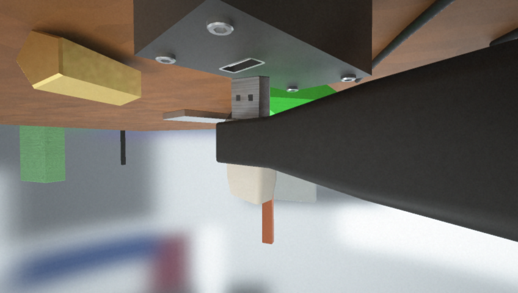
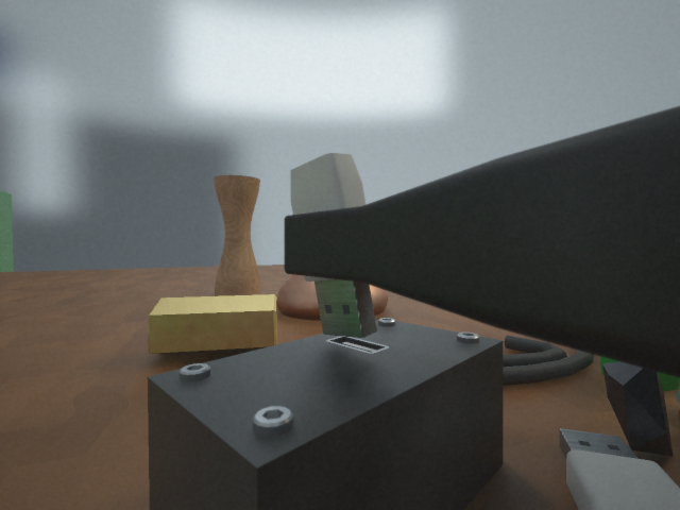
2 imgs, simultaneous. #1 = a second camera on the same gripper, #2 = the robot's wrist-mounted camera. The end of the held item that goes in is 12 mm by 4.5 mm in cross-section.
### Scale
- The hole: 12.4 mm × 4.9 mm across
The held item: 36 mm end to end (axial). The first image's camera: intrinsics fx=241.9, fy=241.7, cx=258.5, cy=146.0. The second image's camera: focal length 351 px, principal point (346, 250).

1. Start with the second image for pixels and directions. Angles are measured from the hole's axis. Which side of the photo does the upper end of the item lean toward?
The left.

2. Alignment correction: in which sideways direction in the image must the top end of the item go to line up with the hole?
Right

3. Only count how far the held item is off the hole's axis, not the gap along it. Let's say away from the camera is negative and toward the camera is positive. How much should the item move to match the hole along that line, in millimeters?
-2.4 mm

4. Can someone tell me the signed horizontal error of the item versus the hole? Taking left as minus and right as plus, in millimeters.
-1.5 mm

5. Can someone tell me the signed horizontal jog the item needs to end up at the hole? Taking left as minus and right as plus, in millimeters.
+1.5 mm
